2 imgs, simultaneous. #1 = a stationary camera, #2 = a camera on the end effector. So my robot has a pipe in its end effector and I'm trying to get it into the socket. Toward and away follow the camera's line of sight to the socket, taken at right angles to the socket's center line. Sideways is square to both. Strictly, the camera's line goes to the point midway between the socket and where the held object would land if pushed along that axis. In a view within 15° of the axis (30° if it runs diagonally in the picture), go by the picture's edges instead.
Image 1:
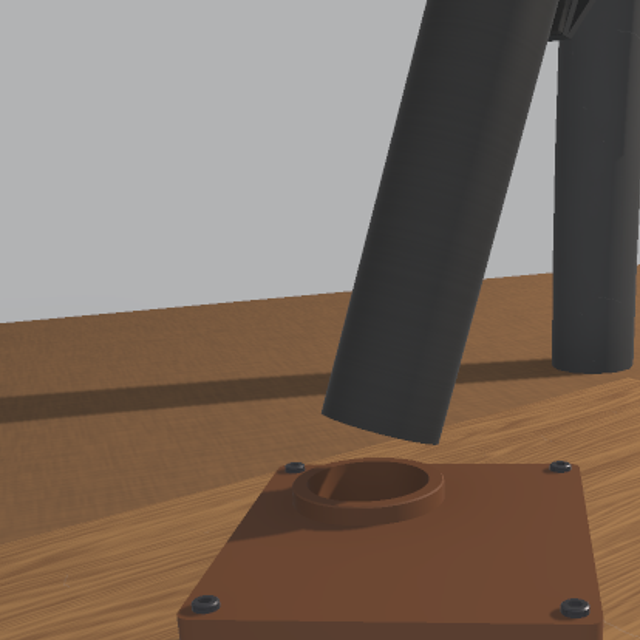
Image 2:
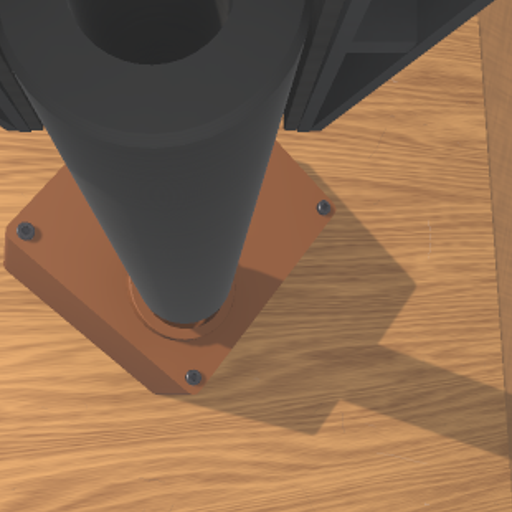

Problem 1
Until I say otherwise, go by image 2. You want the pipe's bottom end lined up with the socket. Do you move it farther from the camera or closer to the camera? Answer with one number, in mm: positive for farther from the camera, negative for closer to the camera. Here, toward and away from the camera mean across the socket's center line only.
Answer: 4

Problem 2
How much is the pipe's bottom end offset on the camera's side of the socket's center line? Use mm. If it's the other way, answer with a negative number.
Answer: 4
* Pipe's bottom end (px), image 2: [184, 275]
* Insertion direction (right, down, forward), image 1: [0.04, 0.95, 0.31]

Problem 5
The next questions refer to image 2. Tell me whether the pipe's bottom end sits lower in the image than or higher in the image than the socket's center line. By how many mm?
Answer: 2 mm higher

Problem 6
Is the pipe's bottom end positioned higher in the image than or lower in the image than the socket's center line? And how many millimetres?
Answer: 2 mm higher
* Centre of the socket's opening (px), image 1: [368, 480]
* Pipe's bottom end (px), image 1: [380, 428]

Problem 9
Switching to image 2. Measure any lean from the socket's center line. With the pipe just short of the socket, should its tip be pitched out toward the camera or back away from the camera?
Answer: Out toward the camera

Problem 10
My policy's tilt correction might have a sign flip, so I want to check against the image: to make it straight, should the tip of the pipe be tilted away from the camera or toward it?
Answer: The tip should be tilted toward the camera.
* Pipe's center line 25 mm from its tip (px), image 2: [182, 256]

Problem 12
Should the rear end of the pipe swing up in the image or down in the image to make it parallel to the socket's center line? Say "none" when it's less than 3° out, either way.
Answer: Down

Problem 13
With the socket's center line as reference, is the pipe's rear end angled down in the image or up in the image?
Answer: Up
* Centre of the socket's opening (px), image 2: [184, 283]

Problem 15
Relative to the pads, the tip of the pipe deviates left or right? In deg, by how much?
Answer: 0.0°
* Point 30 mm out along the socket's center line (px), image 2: [215, 265]
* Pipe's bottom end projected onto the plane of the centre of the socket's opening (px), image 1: [382, 476]
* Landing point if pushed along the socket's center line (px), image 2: [172, 283]

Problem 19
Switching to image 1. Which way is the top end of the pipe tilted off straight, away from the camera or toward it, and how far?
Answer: Away from the camera, 10.4 degrees

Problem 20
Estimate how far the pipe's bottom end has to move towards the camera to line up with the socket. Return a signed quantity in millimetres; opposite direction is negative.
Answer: 3

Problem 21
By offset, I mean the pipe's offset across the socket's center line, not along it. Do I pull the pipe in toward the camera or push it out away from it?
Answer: Pull it in toward the camera, 3 mm.
